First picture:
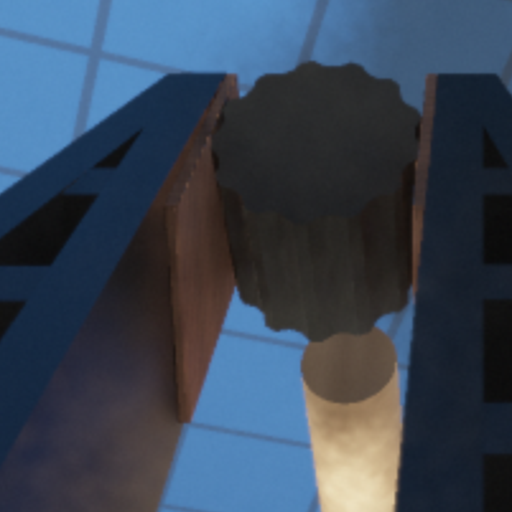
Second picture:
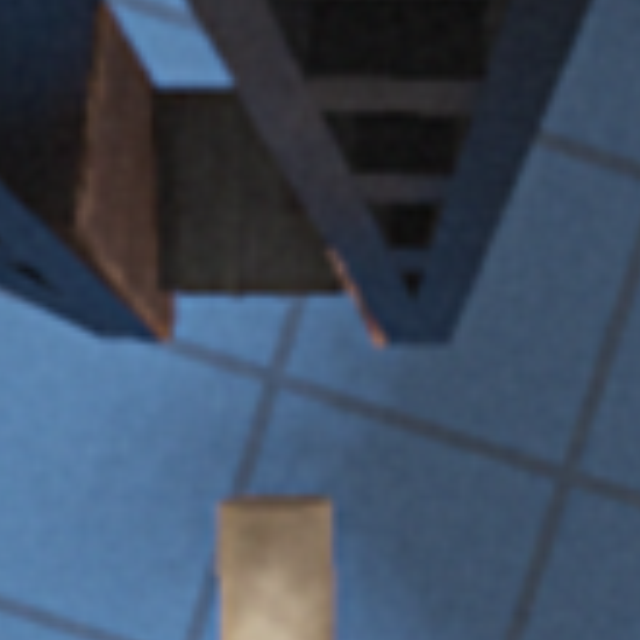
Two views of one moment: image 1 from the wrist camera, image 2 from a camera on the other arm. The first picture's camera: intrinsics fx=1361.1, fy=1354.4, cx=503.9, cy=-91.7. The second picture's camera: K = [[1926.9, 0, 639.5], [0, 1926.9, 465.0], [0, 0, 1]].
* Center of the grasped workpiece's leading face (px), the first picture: (330, 256)
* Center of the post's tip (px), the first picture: (348, 361)
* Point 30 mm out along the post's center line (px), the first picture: (320, 101)
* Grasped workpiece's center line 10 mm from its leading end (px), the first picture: (320, 171)
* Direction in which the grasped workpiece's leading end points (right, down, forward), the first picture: [-0.01, 0.77, 0.64]
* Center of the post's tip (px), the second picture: (275, 501)
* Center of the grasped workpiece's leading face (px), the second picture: (264, 288)
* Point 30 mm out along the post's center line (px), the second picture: (268, 67)
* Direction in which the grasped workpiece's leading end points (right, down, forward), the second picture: [-0.01, 0.98, 0.18]
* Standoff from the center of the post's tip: 14.9 mm
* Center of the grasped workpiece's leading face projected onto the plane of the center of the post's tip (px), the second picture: (267, 503)
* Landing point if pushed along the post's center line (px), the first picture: (344, 374)

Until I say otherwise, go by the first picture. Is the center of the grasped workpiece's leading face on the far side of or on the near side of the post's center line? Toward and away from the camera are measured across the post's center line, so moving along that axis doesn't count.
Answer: Near side

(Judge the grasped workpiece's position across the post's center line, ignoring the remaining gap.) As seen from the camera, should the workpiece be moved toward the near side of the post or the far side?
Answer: far

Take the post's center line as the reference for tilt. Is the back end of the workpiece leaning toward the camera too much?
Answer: Yes

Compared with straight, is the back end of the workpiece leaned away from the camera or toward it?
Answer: Toward the camera
